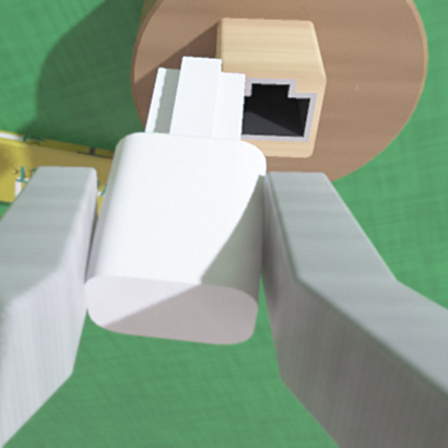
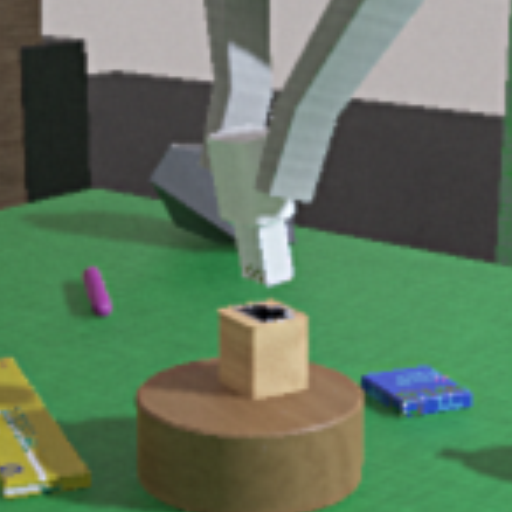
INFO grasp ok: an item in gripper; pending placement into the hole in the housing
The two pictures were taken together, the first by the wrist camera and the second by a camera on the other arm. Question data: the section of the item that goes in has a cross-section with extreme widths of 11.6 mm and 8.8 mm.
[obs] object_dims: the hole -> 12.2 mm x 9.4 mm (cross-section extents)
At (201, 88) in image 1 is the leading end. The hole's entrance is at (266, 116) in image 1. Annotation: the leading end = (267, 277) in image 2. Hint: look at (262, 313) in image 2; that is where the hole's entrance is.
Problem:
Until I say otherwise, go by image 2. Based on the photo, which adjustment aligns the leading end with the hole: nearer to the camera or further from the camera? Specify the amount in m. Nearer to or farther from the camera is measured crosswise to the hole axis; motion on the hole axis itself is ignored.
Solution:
0.0125 m nearer

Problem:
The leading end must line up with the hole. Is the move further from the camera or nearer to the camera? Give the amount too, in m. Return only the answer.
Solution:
0.0125 m nearer

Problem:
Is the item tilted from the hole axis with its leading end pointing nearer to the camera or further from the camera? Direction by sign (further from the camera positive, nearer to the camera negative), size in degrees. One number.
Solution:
1.9

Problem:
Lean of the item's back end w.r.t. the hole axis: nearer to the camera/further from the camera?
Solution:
nearer

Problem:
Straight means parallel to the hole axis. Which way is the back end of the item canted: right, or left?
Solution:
It's canted left.
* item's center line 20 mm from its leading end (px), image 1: (185, 200)
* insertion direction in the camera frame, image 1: [0.07, -0.65, 0.76]
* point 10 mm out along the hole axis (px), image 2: (262, 270)
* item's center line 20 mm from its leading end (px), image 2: (253, 196)
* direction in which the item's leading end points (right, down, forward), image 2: [0.17, 0.94, 0.31]
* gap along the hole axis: 0.0049 m
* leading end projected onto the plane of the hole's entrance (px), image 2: (267, 297)
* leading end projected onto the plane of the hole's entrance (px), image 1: (202, 70)

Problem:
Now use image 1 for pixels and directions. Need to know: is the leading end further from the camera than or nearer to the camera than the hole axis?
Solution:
nearer

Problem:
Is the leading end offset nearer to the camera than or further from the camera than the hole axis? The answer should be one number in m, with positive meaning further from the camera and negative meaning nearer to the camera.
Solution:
-0.0084
